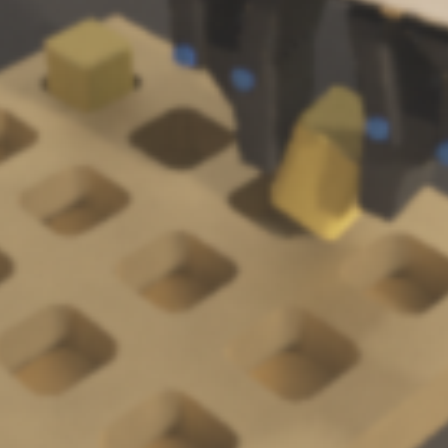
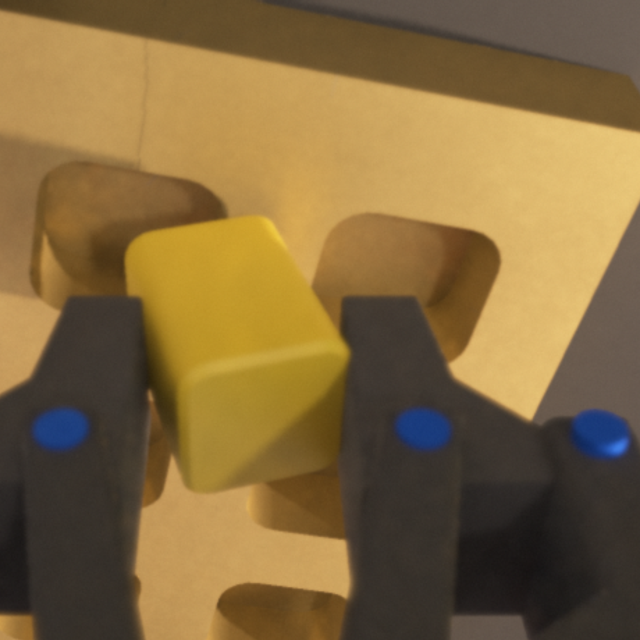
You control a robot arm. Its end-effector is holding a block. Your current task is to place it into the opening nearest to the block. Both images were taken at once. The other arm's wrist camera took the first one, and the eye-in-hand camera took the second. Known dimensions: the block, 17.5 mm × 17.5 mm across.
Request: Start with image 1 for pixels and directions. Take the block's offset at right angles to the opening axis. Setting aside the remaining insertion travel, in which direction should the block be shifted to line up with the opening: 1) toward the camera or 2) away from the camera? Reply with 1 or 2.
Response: 2

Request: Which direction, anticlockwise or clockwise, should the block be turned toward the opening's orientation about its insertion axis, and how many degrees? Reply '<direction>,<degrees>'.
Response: clockwise,11

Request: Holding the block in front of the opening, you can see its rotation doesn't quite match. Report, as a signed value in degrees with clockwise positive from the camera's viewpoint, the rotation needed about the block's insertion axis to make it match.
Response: +11 degrees

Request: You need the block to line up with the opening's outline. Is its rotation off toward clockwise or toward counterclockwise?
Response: It's off toward counterclockwise.

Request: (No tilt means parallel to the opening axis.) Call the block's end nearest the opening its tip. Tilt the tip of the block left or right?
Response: Right

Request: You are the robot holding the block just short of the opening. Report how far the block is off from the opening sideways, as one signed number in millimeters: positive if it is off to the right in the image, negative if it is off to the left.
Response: +7.1 mm

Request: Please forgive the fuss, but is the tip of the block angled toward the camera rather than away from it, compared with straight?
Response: No
